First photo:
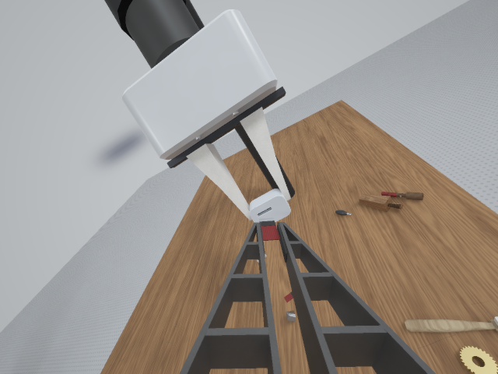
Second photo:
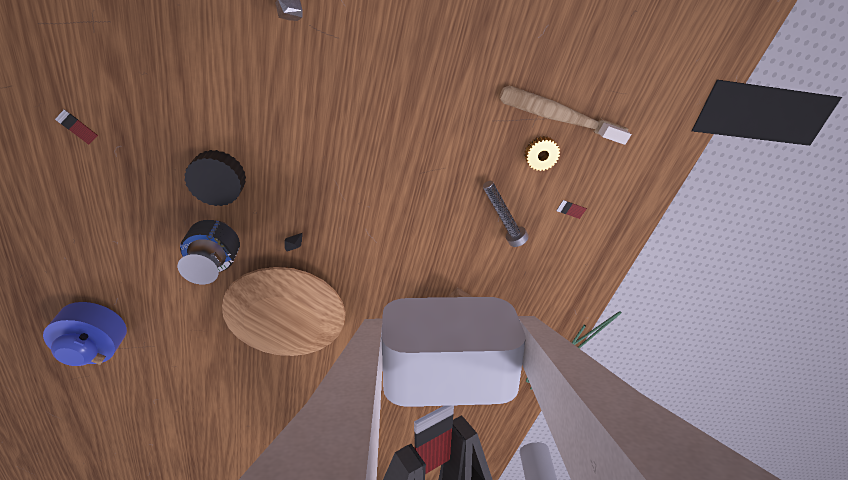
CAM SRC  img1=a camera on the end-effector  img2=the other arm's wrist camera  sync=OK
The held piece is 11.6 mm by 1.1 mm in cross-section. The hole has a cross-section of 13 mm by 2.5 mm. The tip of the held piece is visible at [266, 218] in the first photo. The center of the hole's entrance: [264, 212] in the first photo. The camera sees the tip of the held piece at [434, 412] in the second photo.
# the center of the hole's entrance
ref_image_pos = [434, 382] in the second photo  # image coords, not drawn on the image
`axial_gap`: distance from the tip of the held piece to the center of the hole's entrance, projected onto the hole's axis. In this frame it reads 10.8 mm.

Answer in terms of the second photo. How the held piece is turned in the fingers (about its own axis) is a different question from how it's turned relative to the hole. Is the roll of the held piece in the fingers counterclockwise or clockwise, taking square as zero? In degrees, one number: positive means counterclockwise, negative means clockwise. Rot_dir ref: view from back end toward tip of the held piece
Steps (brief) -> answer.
Across its tip, its midline runs from [415, 422] to [452, 402]
Square in the fingers, that would run from [415, 423] to [452, 402]
So it's rolled about 2° counterclockwise
Answer: 2
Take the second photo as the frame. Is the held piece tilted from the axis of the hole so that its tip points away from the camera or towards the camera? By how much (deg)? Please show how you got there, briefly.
Tip at [434, 412]
20 mm back along its center line: [433, 458]
If it were straight, that would be at [432, 465]
The difference has a component of 7.0 px away from the camera
At about 3.12 px/mm, that's 7.0 / 3.12 = 2.2 mm
Its back end leans asin(2.2 / 20) = 6° that way, so its tip points towards the camera
Answer: Towards, 6 degrees
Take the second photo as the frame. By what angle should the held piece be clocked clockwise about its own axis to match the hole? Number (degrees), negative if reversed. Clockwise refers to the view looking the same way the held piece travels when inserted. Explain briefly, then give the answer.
Across its tip, its midline runs from [415, 422] to [452, 402]
Matched to the hole, that would run from [412, 413] to [456, 411]
So it's rolled about 29° clockwise
Answer: -29
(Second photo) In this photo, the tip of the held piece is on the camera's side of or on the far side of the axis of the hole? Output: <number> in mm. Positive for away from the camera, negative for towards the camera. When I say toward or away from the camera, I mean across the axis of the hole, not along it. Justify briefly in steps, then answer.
The second photo: tip at [434, 412], hole at [434, 382]
The first photo: tip at [266, 218], hole at [264, 212]
Let g be the gap along the axis, d the offset away from the second photo's camera, and s the offset to the right in the second photo
s ≈ 0.1 mm
In the second photo it looks 7.6 mm out along the axis: 0.73 g - 0.68 d = 7.6
In the first photo it looks 5.3 mm out along the axis: 0.47 g + 0.79 d - 0.4 s = 5.3
Solving: g = 10.7 mm, d = 0.4 mm
Answer: 0.4
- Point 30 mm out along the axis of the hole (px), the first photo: [267, 232]
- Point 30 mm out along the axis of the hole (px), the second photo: [432, 464]
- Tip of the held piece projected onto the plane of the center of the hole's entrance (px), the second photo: [435, 380]
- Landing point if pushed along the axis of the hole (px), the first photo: [265, 212]
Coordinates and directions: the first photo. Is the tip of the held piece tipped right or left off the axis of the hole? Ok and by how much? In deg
Left, 3 degrees
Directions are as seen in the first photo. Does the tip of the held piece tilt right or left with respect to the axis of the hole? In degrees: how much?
Left, 3 degrees
